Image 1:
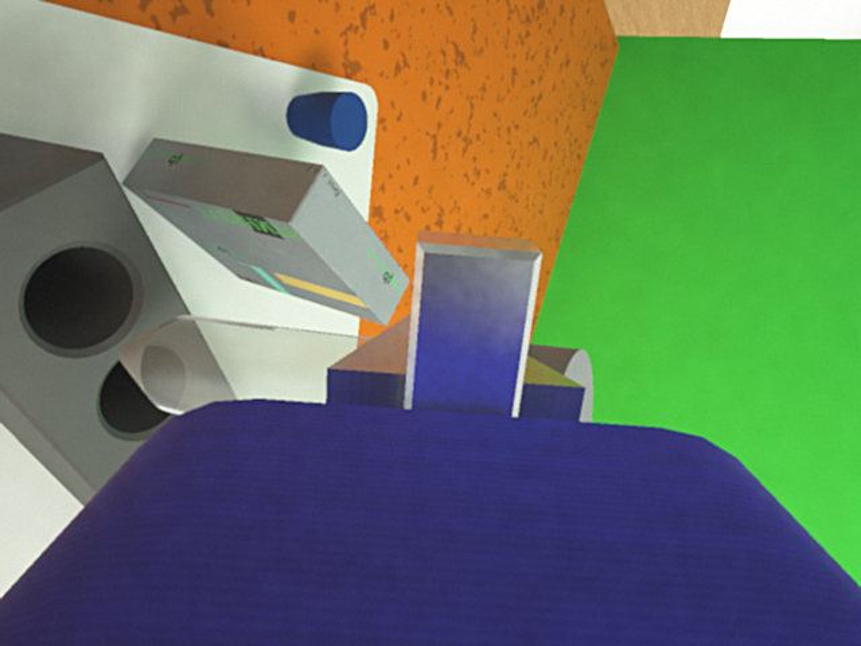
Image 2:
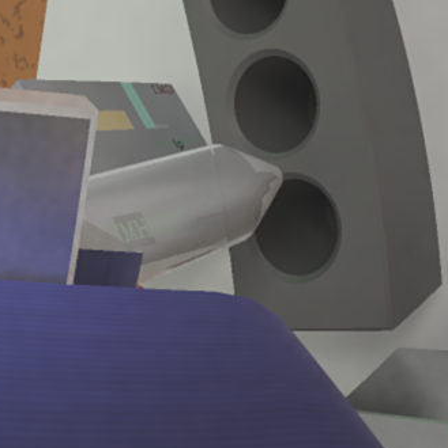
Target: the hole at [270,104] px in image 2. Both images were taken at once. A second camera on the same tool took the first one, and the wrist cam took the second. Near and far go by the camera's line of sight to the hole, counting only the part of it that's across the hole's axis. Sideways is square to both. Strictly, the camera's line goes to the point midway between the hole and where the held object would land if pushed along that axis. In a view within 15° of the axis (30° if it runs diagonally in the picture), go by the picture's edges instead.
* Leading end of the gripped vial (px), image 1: [129, 353]
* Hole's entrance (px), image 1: [149, 391]
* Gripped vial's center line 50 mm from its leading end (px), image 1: [261, 377]
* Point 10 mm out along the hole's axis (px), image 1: [169, 401]
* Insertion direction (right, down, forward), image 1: [-0.84, -0.26, 0.48]
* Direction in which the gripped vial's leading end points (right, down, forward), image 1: [-0.88, -0.10, 0.46]
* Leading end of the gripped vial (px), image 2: [273, 176]
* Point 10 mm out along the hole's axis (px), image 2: [254, 104]
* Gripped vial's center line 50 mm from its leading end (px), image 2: [147, 219]
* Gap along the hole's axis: 8.4 mm
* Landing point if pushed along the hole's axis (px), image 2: [287, 174]
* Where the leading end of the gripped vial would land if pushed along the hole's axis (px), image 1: [112, 345]

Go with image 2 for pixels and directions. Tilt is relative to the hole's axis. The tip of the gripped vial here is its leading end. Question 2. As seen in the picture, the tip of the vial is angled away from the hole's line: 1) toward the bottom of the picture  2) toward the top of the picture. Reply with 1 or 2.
2

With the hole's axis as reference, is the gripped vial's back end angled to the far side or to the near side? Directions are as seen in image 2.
Far side

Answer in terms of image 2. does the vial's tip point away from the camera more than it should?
no

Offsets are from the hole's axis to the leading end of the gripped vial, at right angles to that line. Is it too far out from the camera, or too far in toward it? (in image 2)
Too far in toward the camera, 3.7 mm.
